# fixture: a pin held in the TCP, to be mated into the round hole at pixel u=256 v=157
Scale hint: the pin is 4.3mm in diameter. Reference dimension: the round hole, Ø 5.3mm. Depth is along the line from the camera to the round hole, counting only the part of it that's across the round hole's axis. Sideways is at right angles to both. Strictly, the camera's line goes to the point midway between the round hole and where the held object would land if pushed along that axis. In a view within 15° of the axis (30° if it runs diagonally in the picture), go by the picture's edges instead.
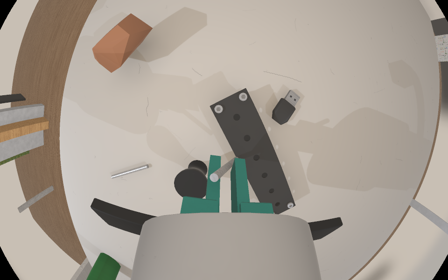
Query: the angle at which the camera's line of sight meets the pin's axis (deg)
13 degrees
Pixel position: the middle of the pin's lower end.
(236, 159)
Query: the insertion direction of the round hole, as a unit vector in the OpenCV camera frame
[-0.01, -0.21, 0.98]
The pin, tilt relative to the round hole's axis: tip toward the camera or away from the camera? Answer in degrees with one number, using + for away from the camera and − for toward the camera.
16
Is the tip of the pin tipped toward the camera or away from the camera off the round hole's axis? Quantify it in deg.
away, 16 degrees
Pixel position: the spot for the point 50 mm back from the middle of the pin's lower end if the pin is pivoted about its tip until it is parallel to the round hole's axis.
(242, 189)
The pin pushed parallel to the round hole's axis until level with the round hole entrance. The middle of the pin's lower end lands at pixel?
(236, 158)
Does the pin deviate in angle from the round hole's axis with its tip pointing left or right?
right
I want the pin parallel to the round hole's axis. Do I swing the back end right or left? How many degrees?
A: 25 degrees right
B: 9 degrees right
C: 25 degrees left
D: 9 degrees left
B
